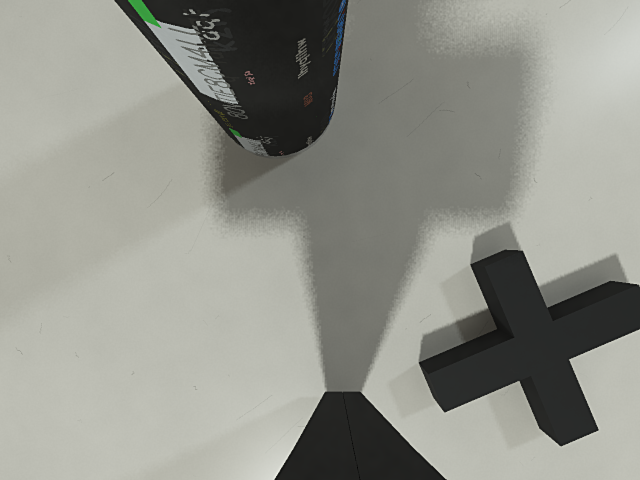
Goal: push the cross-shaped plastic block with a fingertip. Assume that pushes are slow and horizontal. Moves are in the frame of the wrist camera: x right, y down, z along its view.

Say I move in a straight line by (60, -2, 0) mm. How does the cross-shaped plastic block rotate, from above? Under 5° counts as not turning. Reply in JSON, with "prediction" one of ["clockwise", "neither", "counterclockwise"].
{"prediction": "counterclockwise"}
